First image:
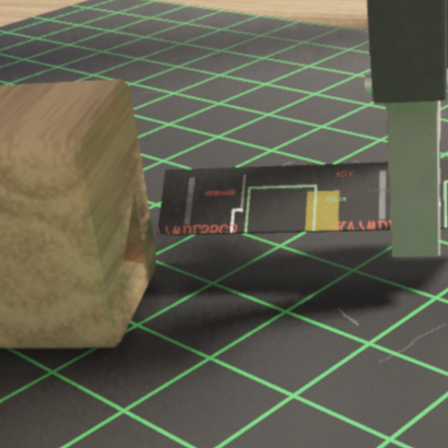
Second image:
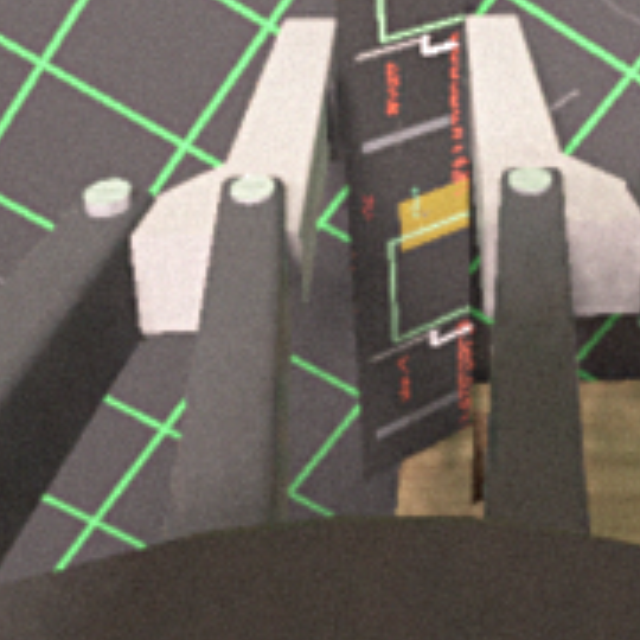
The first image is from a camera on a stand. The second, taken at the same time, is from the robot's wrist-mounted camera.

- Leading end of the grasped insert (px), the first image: [166, 213]
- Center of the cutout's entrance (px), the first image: [135, 238]
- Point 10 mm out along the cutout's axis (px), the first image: [172, 238]
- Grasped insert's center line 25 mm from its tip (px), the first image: [255, 210]
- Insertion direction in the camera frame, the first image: [-0.98, 0.01, 0.17]
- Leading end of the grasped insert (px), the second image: [401, 430]
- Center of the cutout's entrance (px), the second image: [508, 452]
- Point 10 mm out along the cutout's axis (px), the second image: [507, 405]
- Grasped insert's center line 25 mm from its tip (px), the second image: [396, 306]
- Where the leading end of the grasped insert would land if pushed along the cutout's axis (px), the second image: [402, 450]
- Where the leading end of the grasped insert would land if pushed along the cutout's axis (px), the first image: [151, 213]

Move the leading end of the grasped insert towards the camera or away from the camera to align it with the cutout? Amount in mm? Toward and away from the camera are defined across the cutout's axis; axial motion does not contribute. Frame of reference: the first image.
16.7 mm towards

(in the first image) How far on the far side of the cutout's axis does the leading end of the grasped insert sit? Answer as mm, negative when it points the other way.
+16.7
